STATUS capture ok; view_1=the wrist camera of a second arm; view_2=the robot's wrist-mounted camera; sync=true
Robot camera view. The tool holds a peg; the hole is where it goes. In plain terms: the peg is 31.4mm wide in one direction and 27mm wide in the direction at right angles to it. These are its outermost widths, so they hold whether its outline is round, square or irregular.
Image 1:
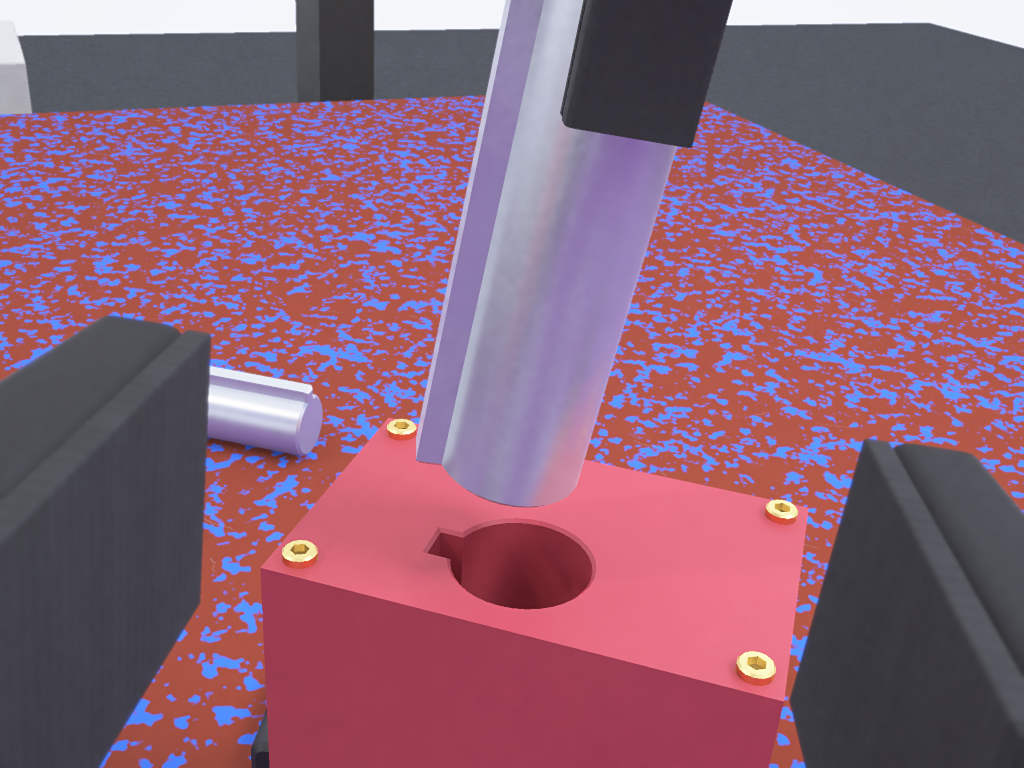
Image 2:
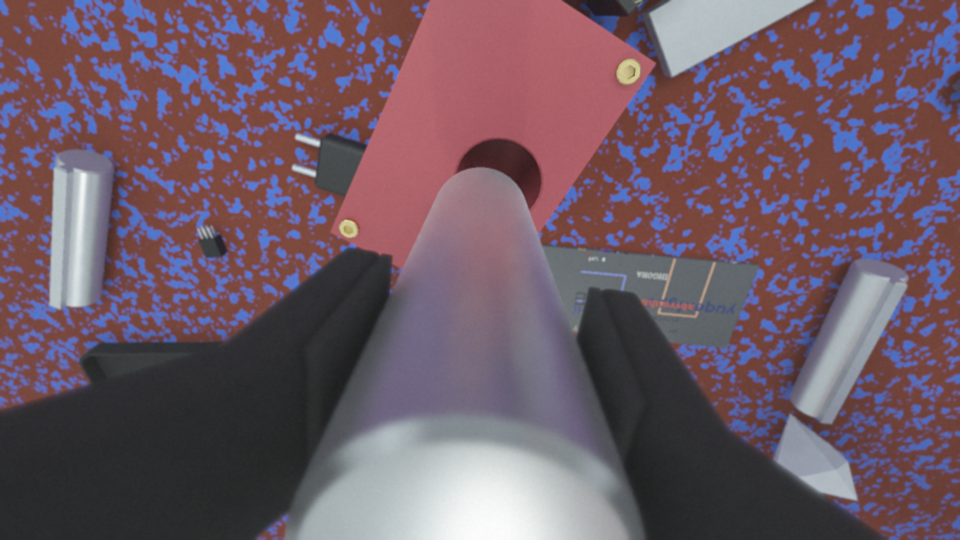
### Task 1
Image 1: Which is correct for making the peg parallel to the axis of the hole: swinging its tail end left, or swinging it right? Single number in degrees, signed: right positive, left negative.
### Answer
-8
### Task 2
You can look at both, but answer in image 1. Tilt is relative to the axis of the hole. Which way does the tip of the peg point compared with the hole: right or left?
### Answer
Left
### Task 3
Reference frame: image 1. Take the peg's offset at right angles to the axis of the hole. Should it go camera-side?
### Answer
Yes.
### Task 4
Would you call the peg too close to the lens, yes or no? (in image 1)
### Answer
No
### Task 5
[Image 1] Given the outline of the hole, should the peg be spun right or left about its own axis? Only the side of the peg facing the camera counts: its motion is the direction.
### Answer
Left
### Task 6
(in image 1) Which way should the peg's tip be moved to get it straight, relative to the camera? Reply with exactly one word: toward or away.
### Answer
toward
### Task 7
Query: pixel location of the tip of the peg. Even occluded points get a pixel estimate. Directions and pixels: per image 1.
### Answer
(507, 467)
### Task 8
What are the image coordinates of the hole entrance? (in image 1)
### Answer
(521, 561)
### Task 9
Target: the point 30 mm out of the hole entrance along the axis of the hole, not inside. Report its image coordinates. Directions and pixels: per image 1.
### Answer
(533, 427)
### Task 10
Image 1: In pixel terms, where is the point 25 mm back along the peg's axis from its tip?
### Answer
(536, 354)
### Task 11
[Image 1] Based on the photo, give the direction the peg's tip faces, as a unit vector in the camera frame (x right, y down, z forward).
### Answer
[-0.21, 0.85, 0.49]
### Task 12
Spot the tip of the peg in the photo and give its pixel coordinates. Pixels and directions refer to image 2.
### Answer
(480, 213)
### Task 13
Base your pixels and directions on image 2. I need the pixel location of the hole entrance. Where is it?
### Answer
(498, 183)
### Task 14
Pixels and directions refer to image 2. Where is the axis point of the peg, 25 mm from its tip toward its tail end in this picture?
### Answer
(479, 239)
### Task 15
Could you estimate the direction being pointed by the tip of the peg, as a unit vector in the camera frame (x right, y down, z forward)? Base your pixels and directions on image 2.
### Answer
[0.01, -0.36, 0.93]
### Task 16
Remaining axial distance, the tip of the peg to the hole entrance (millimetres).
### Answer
19.0 mm
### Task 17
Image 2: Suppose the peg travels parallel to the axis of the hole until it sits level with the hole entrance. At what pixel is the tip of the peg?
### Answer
(484, 192)
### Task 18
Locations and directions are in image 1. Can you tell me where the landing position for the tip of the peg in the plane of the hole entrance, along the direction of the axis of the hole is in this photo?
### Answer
(501, 549)
